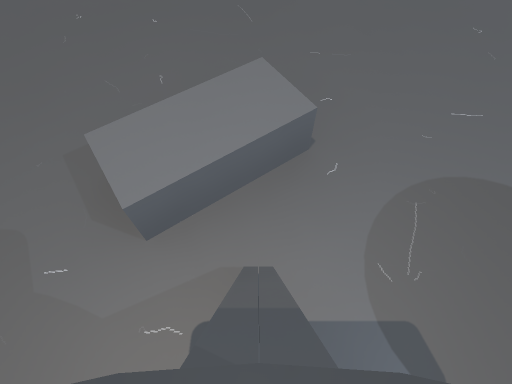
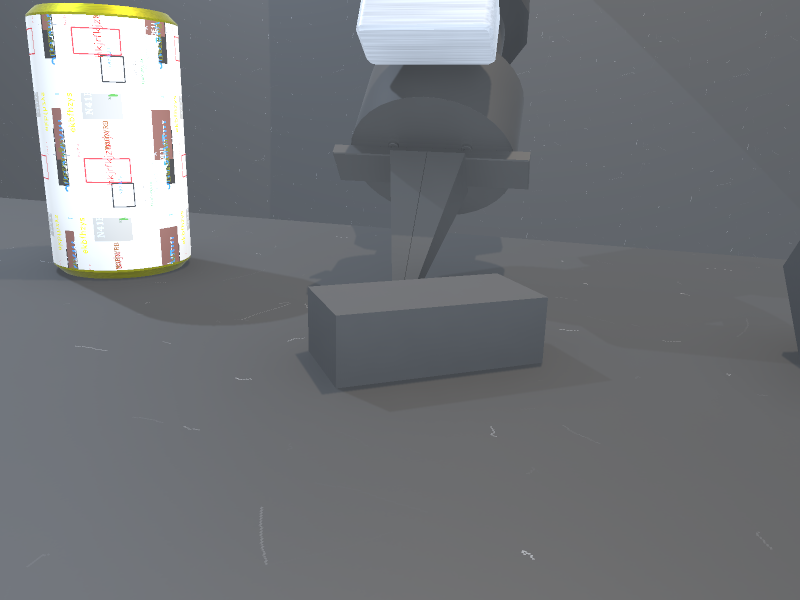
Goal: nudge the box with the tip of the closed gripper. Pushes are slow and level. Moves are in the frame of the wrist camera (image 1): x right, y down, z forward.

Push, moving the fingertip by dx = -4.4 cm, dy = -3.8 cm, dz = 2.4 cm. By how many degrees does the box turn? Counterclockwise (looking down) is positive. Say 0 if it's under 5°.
-38

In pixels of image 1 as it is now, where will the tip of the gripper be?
[143, 156]

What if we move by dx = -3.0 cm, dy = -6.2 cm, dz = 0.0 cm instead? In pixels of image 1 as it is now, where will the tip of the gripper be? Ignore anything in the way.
[161, 70]

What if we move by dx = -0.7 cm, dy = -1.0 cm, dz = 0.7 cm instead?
[237, 236]

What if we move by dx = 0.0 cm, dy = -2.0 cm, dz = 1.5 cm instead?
[257, 205]

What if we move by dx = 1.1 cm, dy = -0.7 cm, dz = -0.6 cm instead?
[296, 252]
